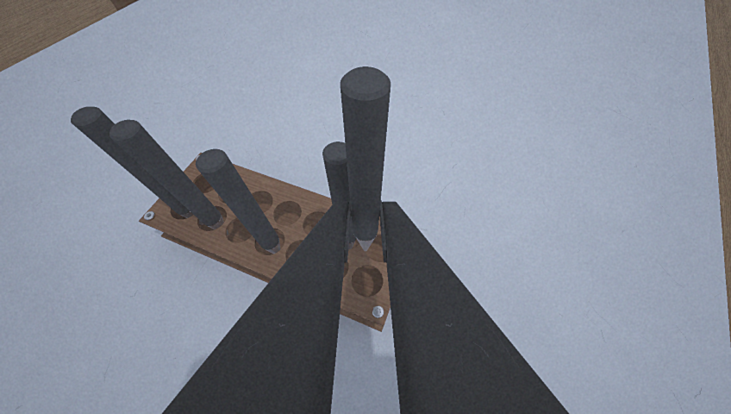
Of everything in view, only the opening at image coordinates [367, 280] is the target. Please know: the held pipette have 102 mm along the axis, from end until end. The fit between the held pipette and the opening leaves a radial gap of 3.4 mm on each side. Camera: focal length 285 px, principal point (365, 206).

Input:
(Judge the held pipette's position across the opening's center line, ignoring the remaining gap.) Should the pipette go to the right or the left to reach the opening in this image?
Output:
The right

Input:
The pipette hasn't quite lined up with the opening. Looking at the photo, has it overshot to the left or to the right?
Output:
It has overshot to the left.

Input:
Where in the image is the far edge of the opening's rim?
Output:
(367, 264)

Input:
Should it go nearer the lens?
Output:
Yes

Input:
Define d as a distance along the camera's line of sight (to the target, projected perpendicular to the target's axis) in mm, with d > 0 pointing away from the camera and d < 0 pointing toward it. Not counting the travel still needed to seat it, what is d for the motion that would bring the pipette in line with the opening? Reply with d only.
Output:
-11.3

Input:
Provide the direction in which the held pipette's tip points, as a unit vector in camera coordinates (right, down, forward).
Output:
[0.00, 0.51, 0.86]

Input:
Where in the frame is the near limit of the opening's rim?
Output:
(367, 296)

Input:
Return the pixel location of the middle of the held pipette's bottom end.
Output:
(365, 249)
